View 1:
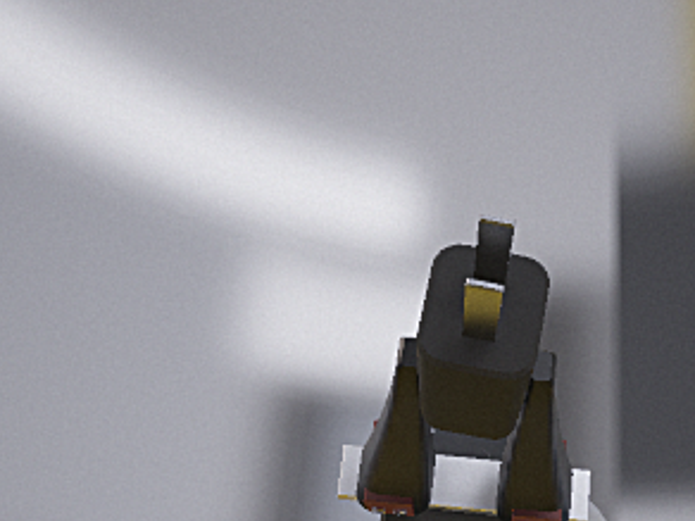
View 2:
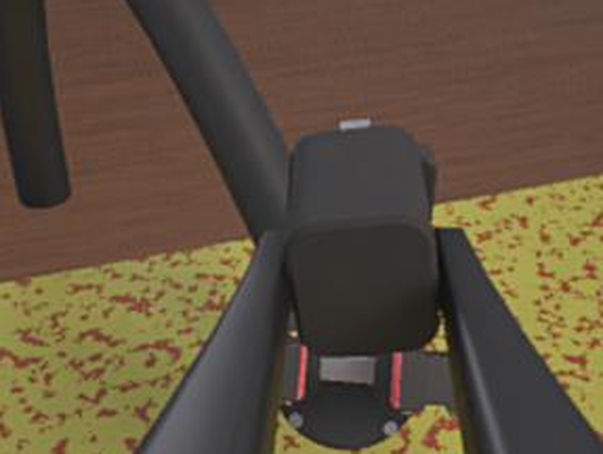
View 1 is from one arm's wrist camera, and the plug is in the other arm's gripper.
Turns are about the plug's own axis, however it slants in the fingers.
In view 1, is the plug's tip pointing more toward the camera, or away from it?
toward
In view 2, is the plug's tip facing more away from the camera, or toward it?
away
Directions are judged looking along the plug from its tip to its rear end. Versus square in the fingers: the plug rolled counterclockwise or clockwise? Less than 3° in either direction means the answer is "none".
clockwise
